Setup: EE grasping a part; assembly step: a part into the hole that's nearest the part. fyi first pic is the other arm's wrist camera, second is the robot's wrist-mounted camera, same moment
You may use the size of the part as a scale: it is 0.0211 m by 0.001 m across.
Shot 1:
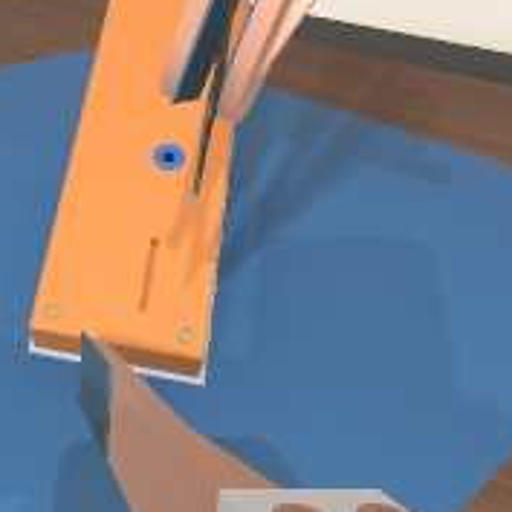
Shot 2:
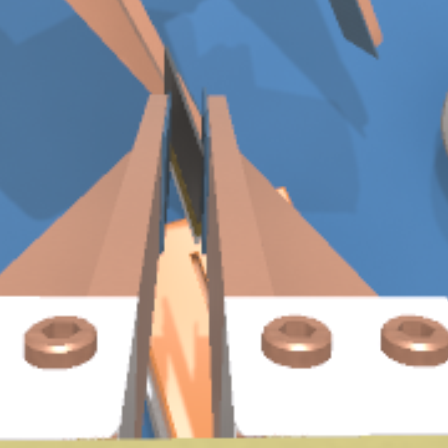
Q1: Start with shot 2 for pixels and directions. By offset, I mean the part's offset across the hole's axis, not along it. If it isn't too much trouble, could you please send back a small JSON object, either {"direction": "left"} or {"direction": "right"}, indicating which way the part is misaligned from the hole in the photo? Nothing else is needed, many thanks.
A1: {"direction": "left"}
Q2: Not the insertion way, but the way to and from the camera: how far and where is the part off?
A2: 1.7 mm too close to the camera
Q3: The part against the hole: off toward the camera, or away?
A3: toward the camera
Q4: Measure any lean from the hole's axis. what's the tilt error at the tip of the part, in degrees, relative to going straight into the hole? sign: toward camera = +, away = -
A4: -2°
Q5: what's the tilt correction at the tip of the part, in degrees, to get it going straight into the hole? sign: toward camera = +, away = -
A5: +2°
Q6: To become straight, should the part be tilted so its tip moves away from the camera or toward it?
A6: It should be tilted so its tip moves toward the camera.
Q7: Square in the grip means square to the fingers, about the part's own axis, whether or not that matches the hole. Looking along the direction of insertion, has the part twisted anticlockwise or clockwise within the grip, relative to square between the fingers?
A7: anticlockwise
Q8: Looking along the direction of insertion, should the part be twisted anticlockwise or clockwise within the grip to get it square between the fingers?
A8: clockwise
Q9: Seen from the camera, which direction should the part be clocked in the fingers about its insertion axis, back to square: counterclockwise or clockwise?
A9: clockwise
